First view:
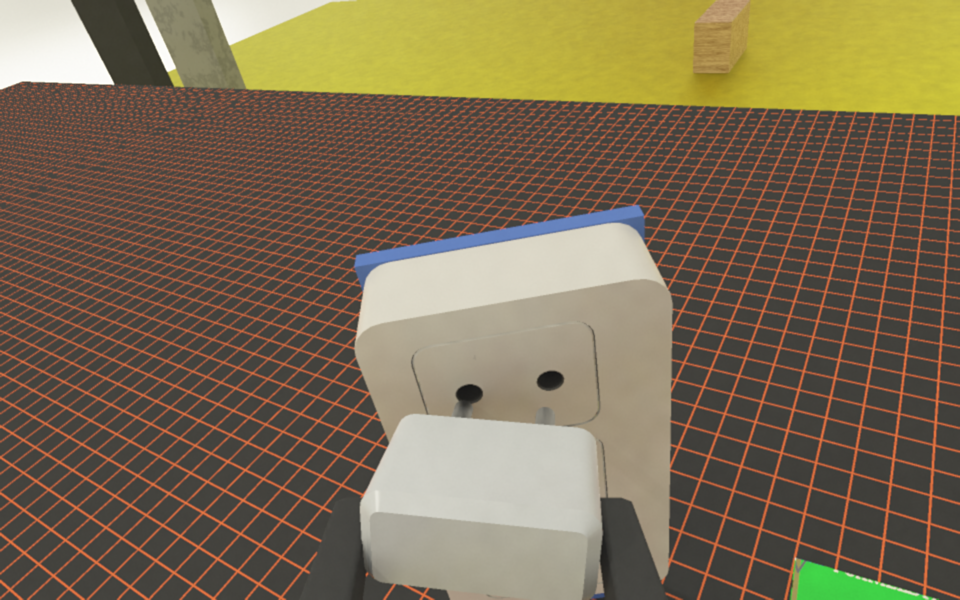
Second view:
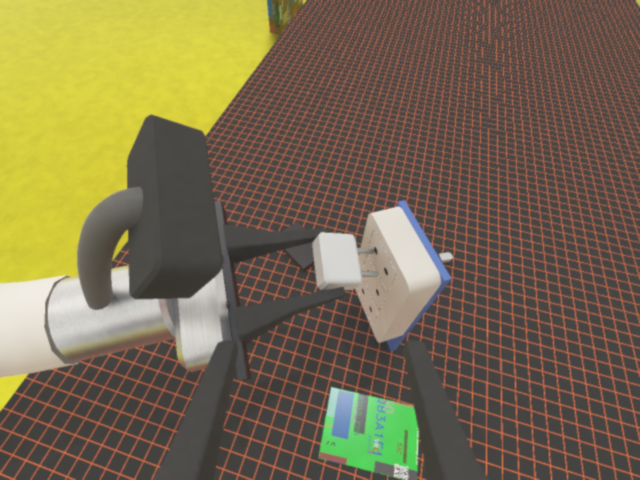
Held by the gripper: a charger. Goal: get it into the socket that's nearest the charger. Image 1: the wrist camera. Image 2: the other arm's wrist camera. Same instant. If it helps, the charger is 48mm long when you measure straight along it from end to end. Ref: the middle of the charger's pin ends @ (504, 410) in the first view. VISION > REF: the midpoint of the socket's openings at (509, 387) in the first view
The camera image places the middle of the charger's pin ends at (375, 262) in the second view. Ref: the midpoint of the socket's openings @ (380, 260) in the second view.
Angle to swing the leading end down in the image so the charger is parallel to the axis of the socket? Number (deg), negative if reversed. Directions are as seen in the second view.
-15

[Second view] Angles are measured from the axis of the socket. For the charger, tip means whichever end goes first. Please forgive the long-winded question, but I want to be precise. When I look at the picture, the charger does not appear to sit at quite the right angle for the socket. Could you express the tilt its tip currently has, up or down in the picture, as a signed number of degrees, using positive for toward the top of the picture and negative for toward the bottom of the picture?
-15°

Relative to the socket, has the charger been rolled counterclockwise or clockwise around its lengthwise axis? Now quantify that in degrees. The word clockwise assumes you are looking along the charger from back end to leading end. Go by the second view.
clockwise, 10 deg

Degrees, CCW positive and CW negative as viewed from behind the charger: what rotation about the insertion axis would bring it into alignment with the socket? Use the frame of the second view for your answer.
10°

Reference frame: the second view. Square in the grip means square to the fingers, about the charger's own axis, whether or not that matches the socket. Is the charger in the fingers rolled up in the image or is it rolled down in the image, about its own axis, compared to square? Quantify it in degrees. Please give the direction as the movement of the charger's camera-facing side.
down, 1 deg

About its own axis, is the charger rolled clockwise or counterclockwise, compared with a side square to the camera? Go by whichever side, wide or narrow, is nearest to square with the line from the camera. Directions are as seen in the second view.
counterclockwise

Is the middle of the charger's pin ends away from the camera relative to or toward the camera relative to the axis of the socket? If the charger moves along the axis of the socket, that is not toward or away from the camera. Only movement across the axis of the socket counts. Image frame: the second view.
away

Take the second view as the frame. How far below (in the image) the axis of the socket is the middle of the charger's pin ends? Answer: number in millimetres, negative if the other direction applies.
0.1

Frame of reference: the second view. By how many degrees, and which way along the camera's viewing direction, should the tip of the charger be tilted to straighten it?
13° toward the camera

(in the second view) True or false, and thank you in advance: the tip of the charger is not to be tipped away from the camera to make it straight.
True

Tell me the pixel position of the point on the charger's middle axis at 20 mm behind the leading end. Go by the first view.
(495, 459)

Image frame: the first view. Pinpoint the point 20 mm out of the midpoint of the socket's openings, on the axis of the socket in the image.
(519, 455)

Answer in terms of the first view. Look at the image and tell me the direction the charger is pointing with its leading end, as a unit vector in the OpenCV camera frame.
[0.13, -0.34, 0.93]

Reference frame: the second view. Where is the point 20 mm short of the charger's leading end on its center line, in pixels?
(352, 261)

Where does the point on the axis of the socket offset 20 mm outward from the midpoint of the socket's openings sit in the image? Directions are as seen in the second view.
(356, 267)

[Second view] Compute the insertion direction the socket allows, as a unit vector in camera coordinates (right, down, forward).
[0.95, -0.24, 0.19]

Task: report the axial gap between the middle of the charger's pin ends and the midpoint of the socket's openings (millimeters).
2.5 mm

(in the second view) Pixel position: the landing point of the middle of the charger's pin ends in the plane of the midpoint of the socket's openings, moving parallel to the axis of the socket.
(378, 261)

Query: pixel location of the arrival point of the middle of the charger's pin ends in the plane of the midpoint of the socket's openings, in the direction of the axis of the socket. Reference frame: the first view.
(503, 403)

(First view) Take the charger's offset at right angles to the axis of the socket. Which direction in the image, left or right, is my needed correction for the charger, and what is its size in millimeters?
Right, 1.9 mm

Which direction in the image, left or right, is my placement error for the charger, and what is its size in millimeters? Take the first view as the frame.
Left, 1.9 mm

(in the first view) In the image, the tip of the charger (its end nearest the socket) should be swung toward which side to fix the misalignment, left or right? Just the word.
left

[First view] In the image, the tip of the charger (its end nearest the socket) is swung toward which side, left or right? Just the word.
right
